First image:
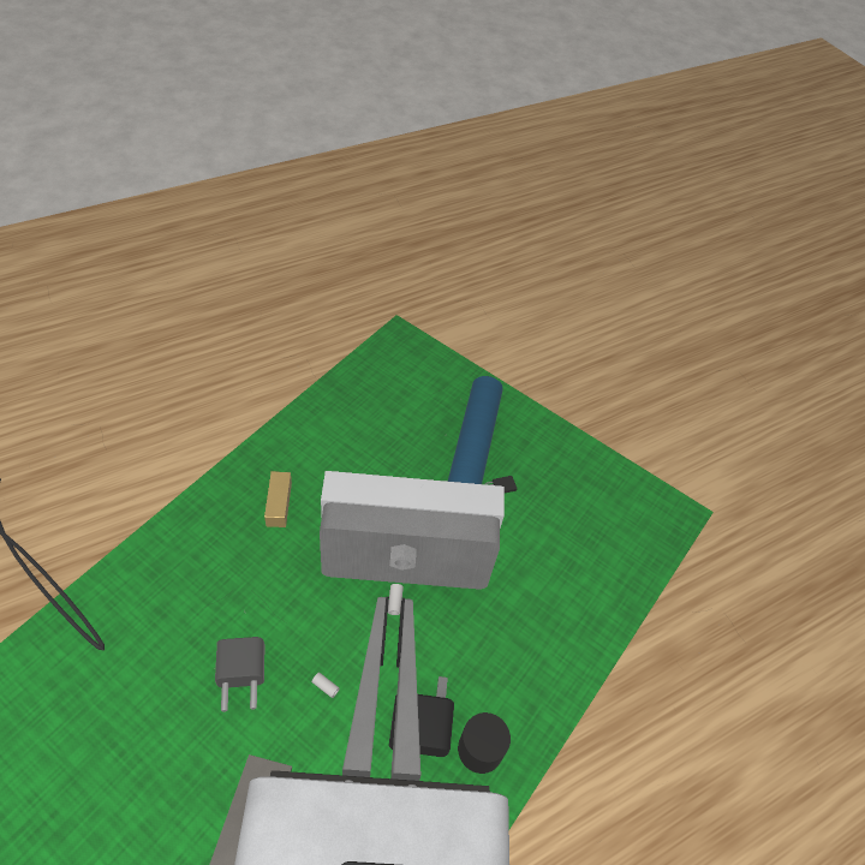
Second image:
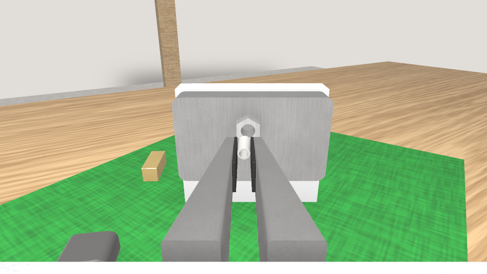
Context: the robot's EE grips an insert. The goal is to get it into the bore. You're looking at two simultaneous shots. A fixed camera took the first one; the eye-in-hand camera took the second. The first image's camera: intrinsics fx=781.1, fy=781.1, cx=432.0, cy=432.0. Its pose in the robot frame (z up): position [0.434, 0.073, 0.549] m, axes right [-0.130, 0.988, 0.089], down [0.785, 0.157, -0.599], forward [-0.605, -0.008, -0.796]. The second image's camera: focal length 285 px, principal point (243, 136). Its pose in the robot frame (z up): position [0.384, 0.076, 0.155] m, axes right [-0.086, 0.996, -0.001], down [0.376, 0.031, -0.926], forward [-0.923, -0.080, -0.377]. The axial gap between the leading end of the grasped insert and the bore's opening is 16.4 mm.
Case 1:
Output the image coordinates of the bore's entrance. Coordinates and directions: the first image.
(402, 563)
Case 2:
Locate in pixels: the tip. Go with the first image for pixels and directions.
(396, 586)
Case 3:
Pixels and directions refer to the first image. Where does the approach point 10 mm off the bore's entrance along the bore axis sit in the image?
(401, 577)
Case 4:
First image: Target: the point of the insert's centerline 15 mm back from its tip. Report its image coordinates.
(394, 608)
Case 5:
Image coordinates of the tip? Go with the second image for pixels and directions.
(244, 141)
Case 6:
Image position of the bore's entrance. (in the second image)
(248, 130)
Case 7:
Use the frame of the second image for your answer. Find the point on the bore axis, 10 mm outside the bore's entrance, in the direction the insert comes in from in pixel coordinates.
(248, 136)
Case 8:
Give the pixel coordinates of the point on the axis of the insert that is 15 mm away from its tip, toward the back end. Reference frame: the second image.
(243, 151)
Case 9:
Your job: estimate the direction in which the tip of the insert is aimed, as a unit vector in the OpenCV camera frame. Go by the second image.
[0.03, -0.41, 0.91]
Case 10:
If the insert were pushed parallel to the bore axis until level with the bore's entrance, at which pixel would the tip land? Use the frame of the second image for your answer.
(244, 132)
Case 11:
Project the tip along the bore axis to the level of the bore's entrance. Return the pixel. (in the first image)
(398, 563)
